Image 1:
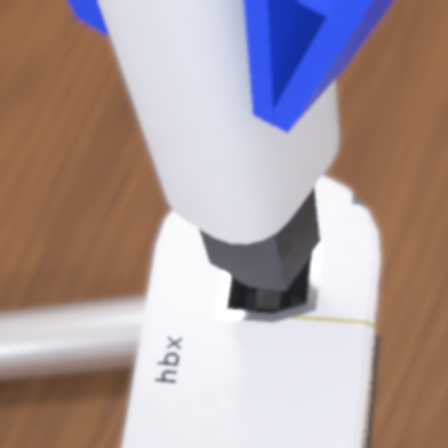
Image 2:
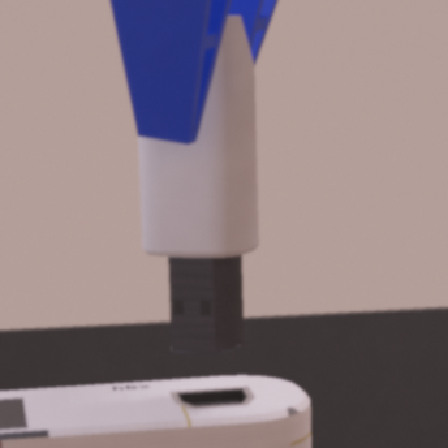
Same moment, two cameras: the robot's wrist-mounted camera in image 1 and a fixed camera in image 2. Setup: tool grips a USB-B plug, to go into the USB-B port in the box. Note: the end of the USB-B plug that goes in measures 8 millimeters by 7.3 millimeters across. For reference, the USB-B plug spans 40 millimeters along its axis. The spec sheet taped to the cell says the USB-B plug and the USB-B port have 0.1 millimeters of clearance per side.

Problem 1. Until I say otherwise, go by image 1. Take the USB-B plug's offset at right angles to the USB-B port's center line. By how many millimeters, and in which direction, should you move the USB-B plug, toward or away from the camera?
1.1 mm away from the camera
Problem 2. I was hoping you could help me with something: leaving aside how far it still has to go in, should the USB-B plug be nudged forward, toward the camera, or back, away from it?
back
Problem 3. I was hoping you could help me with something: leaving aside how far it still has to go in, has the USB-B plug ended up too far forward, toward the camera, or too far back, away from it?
forward
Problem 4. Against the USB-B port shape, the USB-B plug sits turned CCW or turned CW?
CW
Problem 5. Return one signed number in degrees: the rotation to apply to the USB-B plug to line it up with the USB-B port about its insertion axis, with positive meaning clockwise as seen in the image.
-28
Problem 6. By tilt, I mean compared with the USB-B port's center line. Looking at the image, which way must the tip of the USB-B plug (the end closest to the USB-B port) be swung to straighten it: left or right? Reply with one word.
left
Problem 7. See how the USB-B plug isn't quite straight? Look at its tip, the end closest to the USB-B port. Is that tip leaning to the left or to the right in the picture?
Right
